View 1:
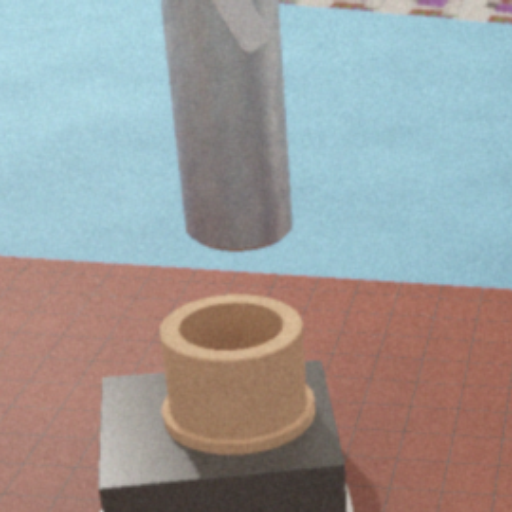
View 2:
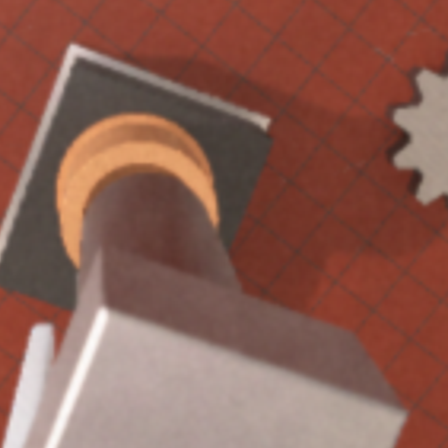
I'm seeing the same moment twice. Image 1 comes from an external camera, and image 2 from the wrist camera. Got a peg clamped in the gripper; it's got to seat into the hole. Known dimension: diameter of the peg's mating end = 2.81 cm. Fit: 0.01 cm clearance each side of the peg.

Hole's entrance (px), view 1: (231, 325)
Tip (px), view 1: (240, 232)
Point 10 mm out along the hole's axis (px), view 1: (228, 293)
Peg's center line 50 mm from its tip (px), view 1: (223, 45)
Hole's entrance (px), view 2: (140, 220)
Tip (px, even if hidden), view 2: (146, 234)
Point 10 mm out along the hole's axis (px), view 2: (142, 232)
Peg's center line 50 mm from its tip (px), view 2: (164, 331)
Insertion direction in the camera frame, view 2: [-0.08, -0.13, 0.99]
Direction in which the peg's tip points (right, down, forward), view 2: [-0.08, -0.13, 0.99]
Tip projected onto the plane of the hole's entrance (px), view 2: (140, 200)
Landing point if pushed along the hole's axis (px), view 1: (247, 321)
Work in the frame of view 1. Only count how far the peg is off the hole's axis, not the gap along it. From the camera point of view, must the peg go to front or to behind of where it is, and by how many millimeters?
To front, 1.8 mm
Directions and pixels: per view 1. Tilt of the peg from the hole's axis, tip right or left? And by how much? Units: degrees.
0°
